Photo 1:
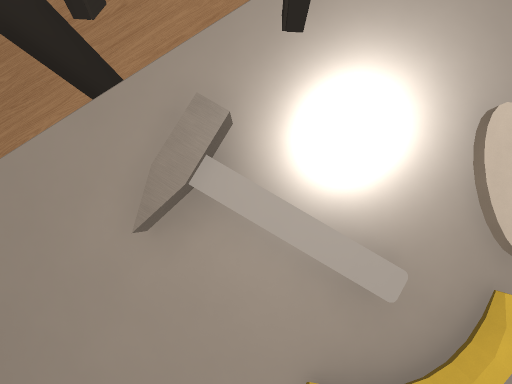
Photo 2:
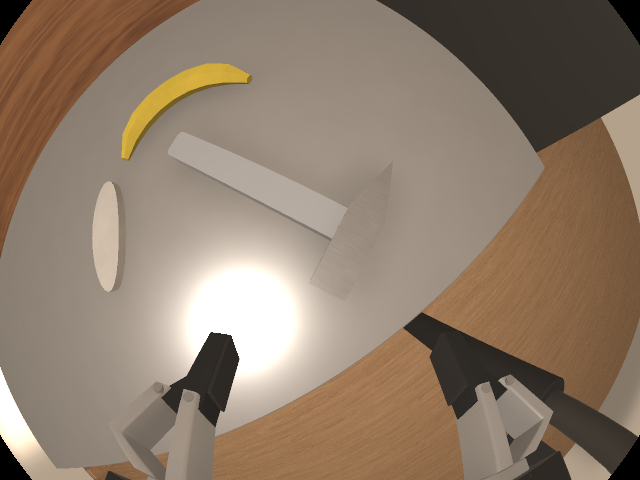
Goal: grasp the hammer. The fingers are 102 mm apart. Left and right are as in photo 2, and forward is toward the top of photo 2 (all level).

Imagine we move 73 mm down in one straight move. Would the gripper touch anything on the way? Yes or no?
No

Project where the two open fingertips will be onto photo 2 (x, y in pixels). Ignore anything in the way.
(266, 315) and (393, 315)

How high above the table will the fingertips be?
25 mm
